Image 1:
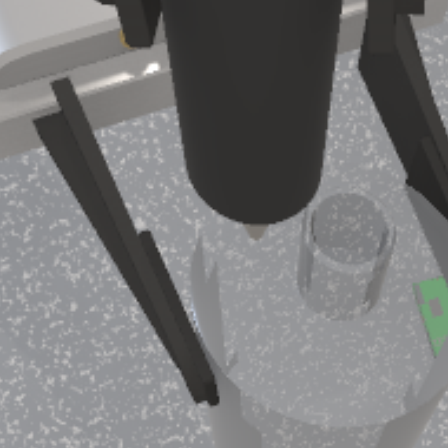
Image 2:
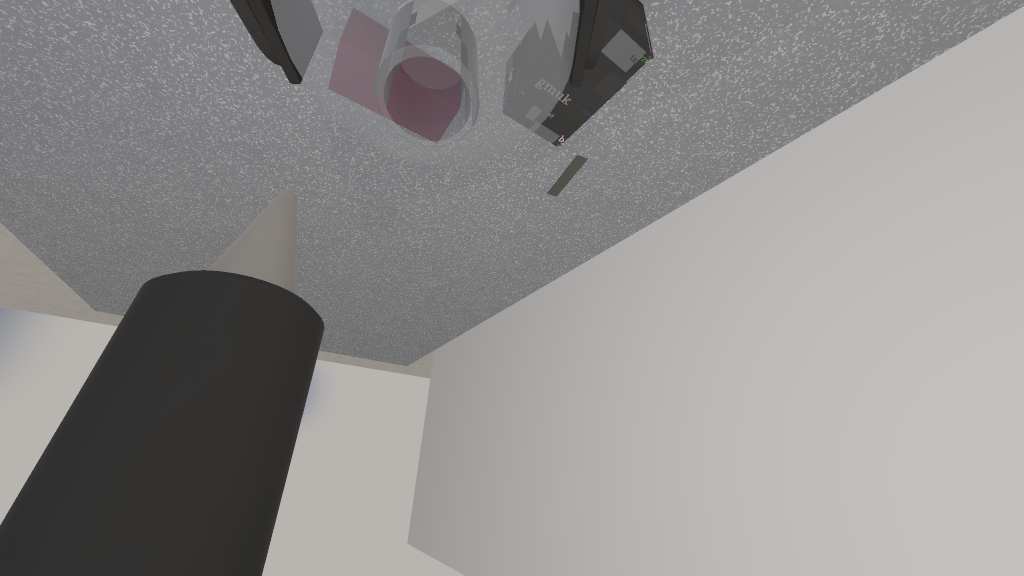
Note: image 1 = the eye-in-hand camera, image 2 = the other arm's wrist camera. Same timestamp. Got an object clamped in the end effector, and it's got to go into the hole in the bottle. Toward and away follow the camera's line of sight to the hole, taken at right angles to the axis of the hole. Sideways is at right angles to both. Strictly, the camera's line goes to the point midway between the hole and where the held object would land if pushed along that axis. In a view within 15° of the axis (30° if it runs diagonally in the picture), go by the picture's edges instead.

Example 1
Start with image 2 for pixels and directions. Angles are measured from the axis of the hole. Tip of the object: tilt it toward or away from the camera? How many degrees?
Away, 3°

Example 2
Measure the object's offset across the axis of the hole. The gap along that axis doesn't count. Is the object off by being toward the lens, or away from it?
Away from the lens, 13 mm.

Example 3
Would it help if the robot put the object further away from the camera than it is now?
No

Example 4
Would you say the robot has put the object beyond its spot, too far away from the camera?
Yes

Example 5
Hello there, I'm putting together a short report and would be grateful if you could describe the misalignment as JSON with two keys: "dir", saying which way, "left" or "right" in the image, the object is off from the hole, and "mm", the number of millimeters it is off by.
{"dir": "left", "mm": 15}

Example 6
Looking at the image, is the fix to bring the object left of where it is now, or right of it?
The fix is to bring it right.

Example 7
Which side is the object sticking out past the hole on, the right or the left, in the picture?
left
